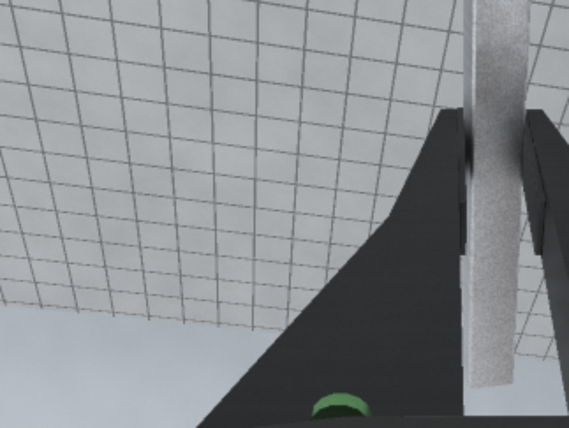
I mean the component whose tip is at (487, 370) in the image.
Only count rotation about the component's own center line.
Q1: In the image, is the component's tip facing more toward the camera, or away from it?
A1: away
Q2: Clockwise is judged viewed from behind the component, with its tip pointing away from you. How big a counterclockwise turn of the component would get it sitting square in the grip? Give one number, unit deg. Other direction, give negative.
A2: -9
